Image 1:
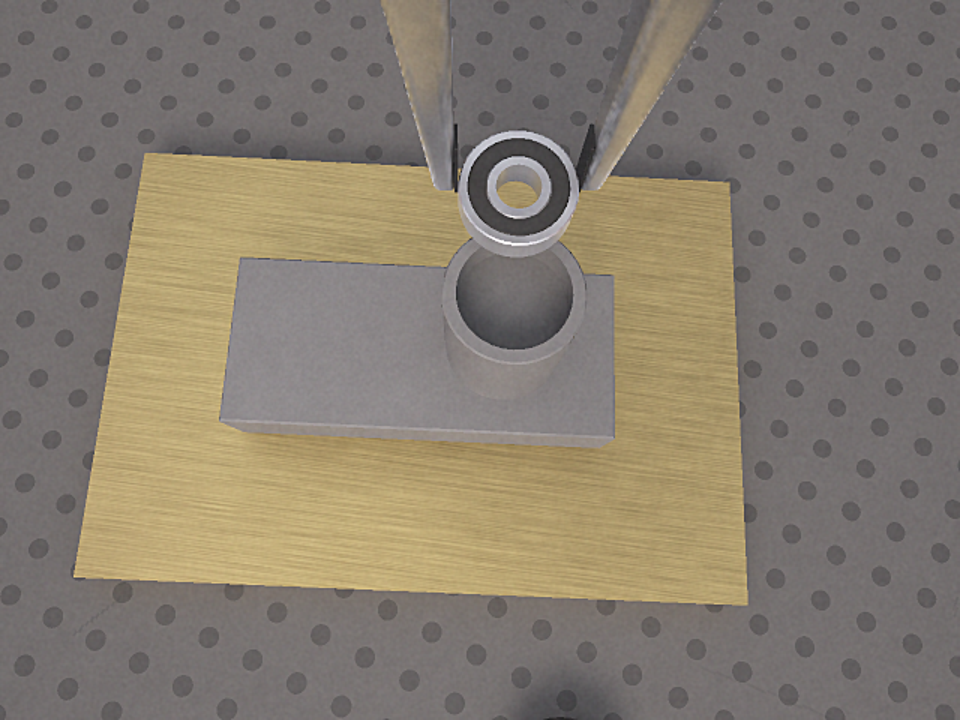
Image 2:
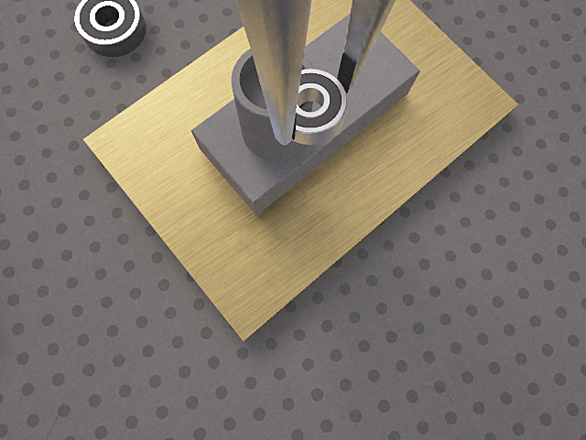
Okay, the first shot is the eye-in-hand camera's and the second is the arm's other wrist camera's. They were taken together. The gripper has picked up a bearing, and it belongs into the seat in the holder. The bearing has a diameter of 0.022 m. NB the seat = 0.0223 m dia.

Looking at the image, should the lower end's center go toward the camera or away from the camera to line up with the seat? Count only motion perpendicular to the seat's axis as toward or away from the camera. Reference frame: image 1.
Toward
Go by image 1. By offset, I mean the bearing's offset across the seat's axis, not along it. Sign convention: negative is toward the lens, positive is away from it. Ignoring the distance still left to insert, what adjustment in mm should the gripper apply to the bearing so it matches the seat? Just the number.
-17
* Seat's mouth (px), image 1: (514, 292)
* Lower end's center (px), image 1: (515, 201)
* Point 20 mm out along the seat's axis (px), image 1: (523, 252)
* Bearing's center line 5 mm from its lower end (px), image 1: (517, 191)
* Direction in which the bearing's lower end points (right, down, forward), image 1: [-0.03, 0.15, 0.99]
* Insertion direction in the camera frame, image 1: [-0.02, 0.23, 0.97]
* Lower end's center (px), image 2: (310, 113)
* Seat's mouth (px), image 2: (273, 78)
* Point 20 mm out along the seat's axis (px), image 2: (272, 39)
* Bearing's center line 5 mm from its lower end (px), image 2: (310, 104)
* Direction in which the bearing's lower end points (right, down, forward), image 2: [0.03, 0.29, 0.96]
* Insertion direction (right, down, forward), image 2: [-0.02, 0.23, 0.97]
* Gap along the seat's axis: 2 mm
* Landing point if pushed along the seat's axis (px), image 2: (309, 116)
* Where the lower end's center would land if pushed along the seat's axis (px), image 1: (515, 206)
